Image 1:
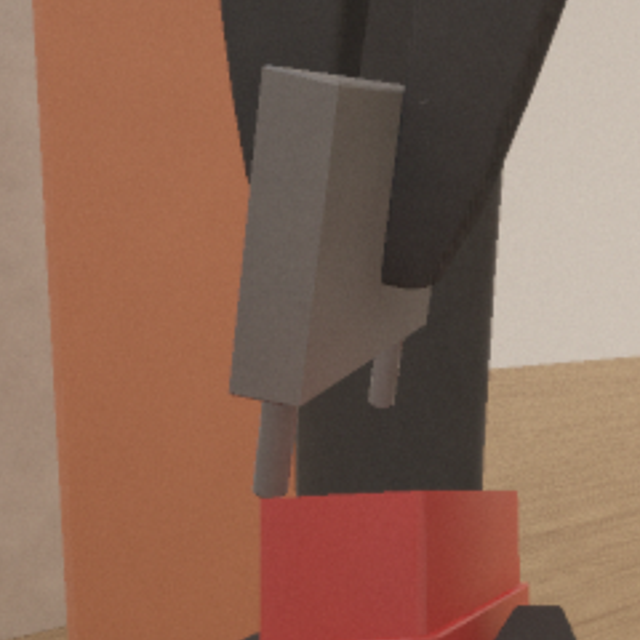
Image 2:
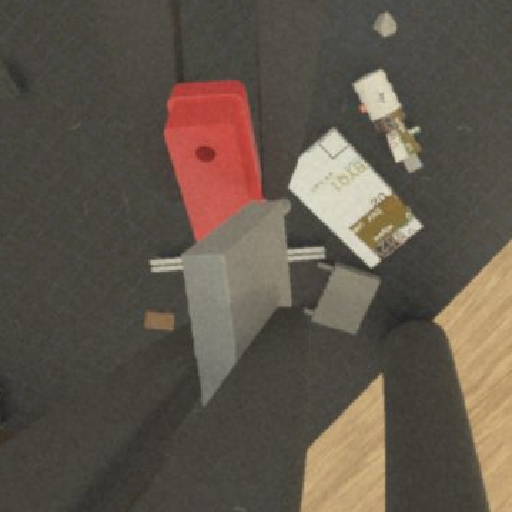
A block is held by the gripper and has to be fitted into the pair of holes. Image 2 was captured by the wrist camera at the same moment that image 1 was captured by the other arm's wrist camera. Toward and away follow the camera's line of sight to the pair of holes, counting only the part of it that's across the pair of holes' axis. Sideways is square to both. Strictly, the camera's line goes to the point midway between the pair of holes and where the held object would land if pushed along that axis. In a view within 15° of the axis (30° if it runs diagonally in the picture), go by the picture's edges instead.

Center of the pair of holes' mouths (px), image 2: (222, 219)
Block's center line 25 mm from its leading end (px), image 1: (353, 287)
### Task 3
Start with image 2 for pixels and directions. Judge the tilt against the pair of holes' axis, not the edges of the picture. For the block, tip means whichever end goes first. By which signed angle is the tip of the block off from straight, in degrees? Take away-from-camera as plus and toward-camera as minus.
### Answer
+18°
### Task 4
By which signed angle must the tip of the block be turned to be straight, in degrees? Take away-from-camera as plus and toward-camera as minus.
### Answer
-18°
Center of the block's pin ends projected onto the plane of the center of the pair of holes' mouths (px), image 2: (290, 256)
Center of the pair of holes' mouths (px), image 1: (417, 494)
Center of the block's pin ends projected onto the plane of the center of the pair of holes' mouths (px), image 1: (333, 499)
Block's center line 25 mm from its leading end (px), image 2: (264, 312)
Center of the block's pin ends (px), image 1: (333, 443)
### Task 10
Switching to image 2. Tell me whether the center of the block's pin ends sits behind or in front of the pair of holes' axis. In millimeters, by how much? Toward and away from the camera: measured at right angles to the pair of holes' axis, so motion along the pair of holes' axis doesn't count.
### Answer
14.1 mm behind
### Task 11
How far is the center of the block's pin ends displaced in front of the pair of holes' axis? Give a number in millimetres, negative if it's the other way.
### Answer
-14.1
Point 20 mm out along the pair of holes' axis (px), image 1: (415, 351)
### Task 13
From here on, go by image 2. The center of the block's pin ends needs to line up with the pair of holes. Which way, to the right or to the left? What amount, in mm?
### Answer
20.3 mm left
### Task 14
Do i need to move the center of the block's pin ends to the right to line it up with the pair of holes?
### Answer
No
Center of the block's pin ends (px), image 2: (290, 274)
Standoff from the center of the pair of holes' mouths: 8.6 mm
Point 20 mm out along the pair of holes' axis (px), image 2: (215, 264)
